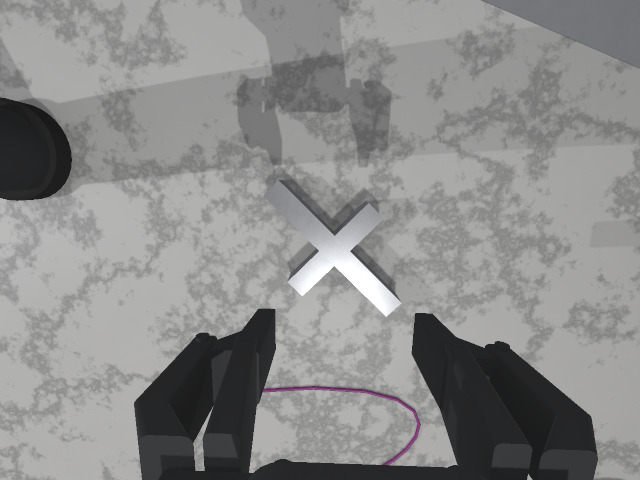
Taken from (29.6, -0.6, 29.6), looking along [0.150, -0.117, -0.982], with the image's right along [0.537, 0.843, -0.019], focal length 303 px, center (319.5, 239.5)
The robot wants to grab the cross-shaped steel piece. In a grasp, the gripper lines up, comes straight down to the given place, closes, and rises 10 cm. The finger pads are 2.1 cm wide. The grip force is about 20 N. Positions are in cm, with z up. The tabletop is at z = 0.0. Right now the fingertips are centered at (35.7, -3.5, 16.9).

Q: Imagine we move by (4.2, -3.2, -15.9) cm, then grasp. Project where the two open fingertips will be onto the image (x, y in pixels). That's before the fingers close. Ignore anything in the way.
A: (298, 302) and (360, 304)

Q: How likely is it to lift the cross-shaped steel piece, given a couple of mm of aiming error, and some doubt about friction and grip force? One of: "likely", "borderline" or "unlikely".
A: unlikely
